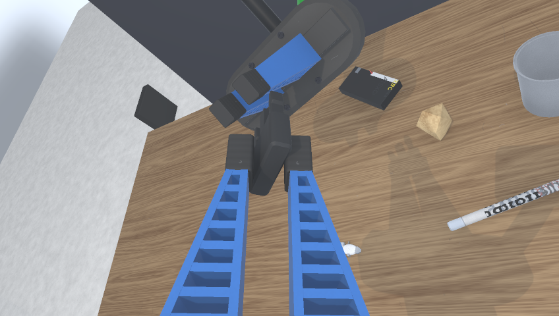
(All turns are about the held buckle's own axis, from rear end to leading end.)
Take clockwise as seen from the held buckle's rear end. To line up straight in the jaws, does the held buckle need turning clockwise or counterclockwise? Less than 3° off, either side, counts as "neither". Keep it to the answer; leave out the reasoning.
Counterclockwise
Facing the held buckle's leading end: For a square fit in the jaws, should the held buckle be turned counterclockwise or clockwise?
Clockwise
